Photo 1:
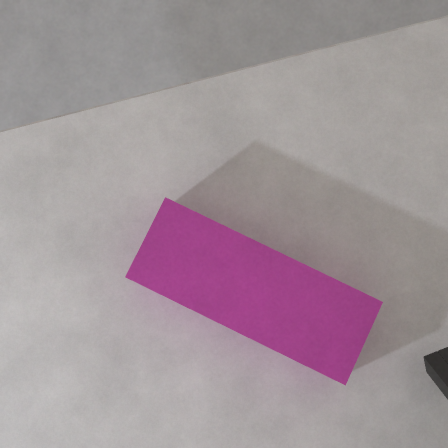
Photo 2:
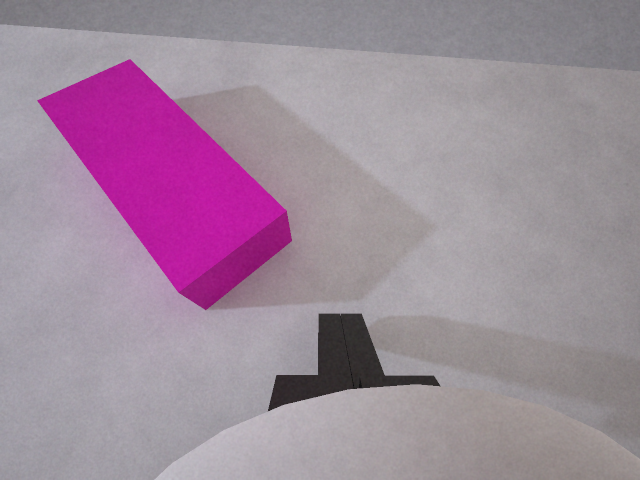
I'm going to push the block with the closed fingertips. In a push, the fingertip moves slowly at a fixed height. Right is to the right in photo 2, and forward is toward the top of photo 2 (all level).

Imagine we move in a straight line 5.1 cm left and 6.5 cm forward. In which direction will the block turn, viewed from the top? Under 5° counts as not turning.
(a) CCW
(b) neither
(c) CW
a
